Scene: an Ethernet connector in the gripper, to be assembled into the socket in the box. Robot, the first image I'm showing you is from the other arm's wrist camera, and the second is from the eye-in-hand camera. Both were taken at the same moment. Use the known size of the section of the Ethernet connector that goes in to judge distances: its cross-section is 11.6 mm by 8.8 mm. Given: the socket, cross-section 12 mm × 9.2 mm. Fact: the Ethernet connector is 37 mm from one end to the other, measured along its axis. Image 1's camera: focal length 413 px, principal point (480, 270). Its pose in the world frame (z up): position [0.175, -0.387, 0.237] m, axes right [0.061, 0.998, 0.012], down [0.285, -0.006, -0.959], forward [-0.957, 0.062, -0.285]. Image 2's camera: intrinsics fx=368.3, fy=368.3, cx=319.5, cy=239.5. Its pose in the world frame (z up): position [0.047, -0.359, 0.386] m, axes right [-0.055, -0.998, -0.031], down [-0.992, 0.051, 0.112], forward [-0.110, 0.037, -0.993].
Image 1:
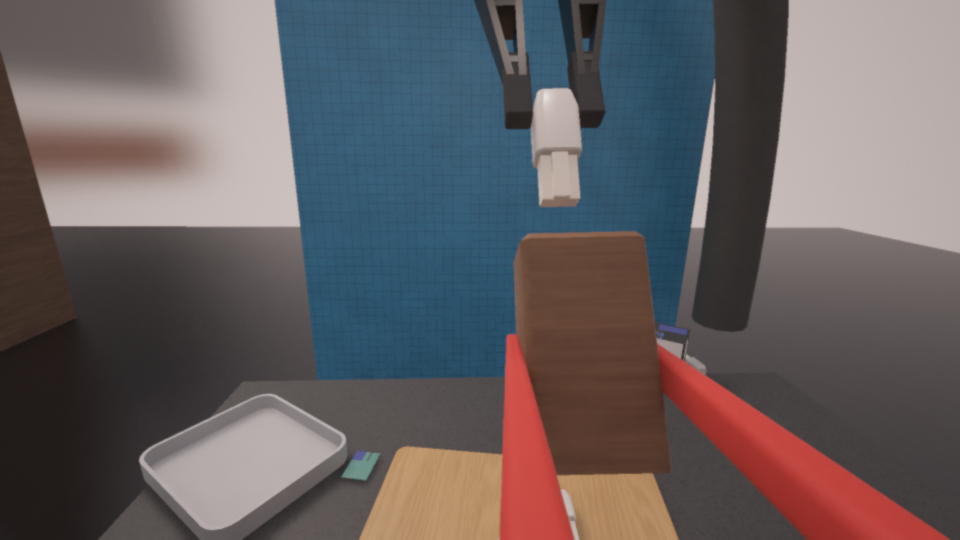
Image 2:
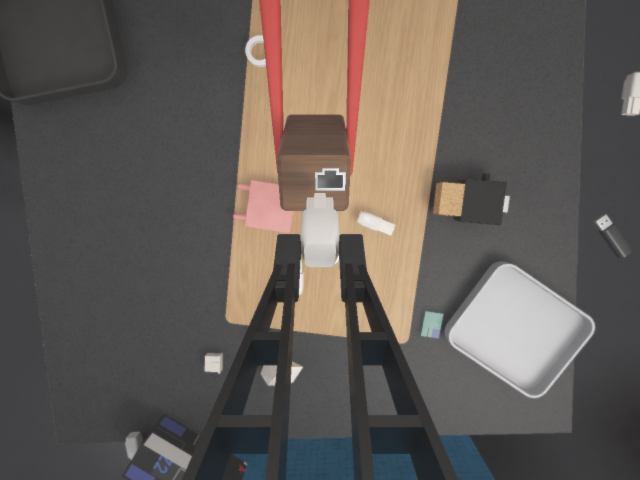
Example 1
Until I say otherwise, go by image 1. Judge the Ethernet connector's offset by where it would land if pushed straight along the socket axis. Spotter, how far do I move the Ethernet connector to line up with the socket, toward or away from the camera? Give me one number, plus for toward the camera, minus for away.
+4.4 mm
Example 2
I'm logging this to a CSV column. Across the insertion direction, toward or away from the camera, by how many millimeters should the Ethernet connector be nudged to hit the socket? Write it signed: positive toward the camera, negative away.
4.4
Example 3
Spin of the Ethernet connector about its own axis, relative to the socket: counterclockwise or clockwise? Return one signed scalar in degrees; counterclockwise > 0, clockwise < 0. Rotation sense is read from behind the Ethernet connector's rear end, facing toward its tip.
0
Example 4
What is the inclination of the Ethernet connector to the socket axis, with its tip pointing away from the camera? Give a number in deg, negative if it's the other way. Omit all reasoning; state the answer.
0
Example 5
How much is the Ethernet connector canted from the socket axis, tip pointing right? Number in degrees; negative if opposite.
0
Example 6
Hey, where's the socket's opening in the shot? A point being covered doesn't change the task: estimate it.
(548, 244)
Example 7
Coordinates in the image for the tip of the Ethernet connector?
(559, 203)
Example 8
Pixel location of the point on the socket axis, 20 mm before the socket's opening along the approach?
(544, 182)
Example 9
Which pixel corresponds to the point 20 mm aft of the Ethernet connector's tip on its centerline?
(555, 145)
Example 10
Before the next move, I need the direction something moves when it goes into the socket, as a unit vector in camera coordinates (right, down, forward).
[0.02, 0.97, -0.23]
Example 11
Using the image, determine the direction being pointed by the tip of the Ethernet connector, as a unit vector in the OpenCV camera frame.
[0.02, 0.97, -0.23]
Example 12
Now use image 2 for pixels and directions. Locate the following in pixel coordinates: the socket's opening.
(330, 181)
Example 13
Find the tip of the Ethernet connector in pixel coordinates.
(320, 203)
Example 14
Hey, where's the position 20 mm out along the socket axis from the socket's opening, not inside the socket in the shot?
(331, 203)
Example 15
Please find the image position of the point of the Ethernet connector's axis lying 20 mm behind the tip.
(320, 228)
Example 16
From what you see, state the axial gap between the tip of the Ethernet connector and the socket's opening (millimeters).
14.6
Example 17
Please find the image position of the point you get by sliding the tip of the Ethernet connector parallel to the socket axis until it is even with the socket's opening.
(320, 188)
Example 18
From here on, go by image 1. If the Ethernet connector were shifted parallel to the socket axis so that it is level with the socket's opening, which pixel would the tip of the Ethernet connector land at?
(562, 247)
